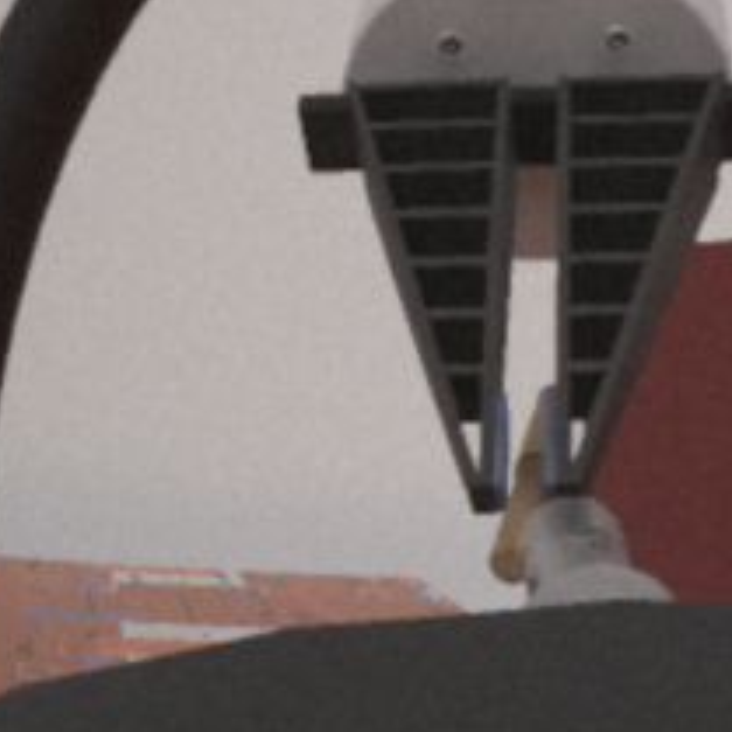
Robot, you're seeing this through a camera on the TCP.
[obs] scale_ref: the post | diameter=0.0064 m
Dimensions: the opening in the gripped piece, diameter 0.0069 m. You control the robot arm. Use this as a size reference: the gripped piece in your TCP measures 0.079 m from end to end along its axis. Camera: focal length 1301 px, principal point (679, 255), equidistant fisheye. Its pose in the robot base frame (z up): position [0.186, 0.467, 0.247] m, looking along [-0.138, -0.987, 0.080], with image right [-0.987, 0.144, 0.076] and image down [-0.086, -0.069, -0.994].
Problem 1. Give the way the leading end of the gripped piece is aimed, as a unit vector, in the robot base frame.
[0.00, -1.00, 0.07]
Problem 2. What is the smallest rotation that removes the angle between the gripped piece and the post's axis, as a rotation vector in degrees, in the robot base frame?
[-3, 0, -5]
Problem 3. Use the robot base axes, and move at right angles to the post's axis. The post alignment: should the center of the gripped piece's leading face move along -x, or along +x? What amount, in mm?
7.9 mm +x
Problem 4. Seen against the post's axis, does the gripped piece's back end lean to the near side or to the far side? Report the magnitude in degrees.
4 degrees to the near side
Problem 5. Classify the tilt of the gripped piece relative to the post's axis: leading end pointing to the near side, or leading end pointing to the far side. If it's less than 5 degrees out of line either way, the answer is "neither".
neither
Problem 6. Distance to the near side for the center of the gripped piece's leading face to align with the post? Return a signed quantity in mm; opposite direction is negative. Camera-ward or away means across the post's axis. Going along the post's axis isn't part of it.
-9.8
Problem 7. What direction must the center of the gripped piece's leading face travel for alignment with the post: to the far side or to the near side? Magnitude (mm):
9.8 mm to the far side
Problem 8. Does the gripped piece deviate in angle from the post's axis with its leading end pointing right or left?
Left
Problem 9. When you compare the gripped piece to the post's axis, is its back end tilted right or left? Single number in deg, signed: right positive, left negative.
+4
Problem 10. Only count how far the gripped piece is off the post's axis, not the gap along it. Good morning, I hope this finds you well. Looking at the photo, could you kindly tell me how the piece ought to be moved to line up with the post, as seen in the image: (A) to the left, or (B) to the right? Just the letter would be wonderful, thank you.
A
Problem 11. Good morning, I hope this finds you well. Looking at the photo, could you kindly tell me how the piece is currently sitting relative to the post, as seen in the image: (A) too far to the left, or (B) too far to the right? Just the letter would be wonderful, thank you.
B
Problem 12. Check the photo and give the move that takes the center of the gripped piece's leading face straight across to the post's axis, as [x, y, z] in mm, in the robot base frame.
[7.9, -1.7, -8.9]
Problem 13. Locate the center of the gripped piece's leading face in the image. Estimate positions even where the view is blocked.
(572, 546)
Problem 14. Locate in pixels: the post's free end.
(512, 563)
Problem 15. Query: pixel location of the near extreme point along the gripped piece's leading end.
(581, 496)
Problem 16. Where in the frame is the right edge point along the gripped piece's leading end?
(623, 555)
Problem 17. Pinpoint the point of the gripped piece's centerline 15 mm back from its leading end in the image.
(580, 577)
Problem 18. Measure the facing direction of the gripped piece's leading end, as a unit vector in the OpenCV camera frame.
[-0.14, 0.00, 0.99]
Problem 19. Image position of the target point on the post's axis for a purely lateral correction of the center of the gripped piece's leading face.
(499, 613)
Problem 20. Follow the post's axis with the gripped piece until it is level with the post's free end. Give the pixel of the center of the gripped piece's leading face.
(576, 504)
